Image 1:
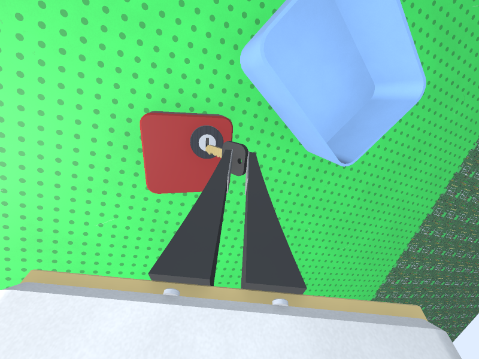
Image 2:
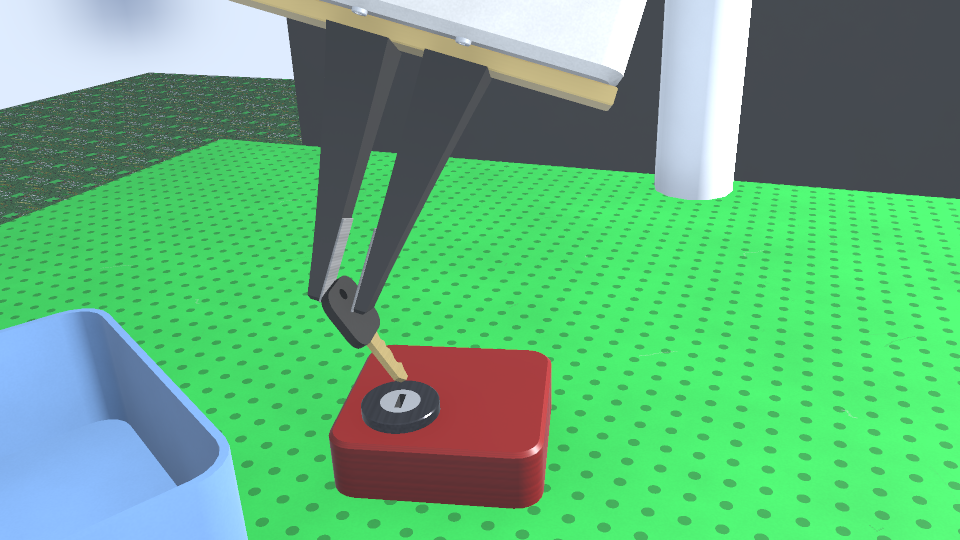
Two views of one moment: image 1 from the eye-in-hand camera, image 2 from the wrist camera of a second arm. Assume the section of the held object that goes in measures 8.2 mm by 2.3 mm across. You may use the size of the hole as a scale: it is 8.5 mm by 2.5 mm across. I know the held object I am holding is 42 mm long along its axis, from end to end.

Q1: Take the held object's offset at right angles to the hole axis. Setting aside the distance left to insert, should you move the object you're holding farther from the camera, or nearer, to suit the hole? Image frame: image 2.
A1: Nearer
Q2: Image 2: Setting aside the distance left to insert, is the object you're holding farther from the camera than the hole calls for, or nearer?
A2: Farther
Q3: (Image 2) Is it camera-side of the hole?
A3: No.
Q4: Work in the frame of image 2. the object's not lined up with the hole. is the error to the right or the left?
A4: to the right
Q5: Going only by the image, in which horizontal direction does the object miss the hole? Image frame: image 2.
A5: Rightward
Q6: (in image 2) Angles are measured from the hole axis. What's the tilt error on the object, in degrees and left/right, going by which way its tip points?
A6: 31° right
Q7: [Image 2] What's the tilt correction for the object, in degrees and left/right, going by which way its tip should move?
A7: 31° left
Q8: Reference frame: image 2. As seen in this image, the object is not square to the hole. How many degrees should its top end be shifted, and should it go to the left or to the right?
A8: 31 degrees, to the right
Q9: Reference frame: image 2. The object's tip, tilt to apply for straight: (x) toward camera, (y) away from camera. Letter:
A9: y
